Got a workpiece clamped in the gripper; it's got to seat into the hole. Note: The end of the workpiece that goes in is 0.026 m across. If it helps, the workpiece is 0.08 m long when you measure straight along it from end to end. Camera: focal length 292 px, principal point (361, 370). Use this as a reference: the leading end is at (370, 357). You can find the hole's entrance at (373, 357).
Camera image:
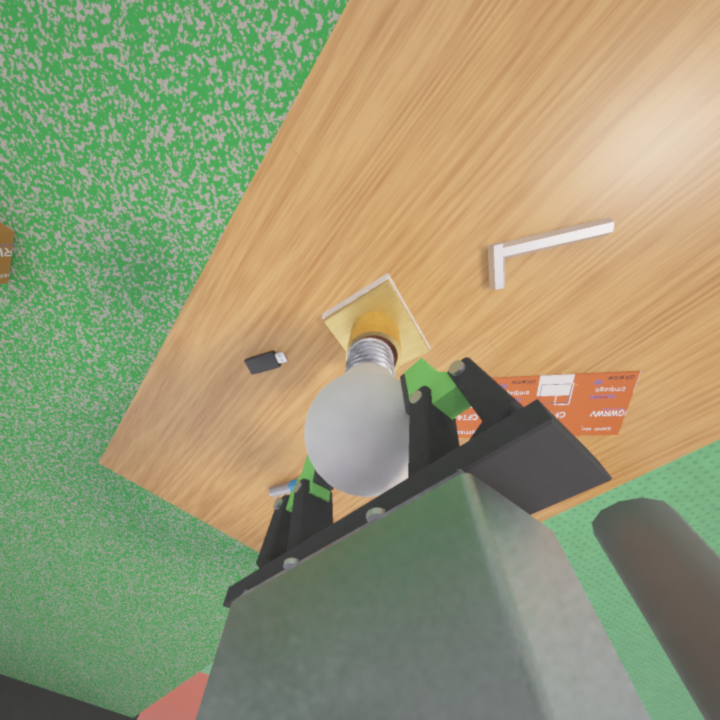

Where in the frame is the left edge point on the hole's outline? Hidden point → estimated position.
(349, 355)
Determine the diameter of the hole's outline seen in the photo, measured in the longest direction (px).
48 px
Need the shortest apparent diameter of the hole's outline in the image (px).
42 px
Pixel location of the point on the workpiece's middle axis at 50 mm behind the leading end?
(366, 420)
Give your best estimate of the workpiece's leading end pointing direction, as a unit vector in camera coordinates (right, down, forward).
[0.06, -0.56, 0.82]
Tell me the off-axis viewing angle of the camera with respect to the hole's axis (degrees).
29°
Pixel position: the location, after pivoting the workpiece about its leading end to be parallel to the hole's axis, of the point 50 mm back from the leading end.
(365, 416)
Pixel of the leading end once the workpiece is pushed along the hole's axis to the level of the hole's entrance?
(370, 354)
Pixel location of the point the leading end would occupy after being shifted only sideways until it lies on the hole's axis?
(373, 359)
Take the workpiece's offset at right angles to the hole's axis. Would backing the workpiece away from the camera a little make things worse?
No
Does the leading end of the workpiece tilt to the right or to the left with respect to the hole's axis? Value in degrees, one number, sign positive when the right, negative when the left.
-1
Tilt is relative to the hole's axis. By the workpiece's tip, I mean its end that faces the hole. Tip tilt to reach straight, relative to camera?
2° away from the camera.
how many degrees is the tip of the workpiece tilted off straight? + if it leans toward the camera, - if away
+2°
